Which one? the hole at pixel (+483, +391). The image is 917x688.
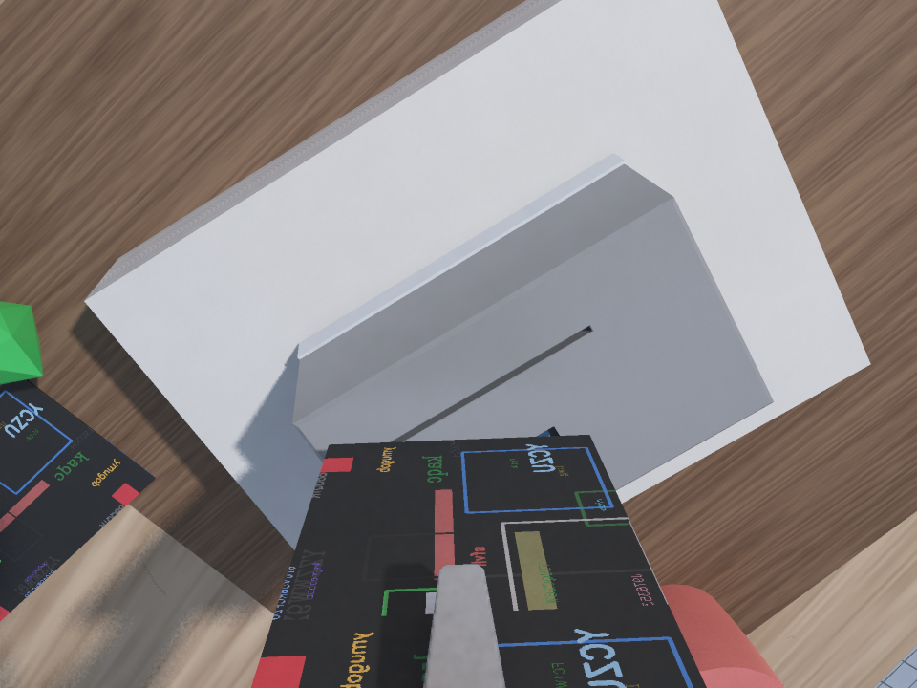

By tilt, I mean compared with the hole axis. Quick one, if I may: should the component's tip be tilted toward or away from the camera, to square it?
Toward
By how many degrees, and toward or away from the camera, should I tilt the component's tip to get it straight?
9 degrees, toward the camera.
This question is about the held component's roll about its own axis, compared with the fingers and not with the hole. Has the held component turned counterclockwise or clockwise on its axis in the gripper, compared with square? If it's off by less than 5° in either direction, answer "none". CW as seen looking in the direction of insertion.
none
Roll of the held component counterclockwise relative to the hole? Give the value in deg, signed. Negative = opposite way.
-29
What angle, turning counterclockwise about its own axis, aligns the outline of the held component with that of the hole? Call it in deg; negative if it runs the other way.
29
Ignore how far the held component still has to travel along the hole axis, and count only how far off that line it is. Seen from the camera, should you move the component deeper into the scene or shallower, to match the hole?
Shallower
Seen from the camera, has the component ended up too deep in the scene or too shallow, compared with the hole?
Too deep
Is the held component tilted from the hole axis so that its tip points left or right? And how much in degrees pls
right, 3°
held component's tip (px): (459, 441)
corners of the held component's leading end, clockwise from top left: (335, 444), (582, 434), (582, 438), (336, 448)
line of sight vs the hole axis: 27°
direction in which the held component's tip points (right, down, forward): [-0.02, -0.26, 0.97]
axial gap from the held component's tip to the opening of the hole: 14 mm
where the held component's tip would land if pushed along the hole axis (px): (452, 410)
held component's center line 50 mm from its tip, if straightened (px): (498, 597)
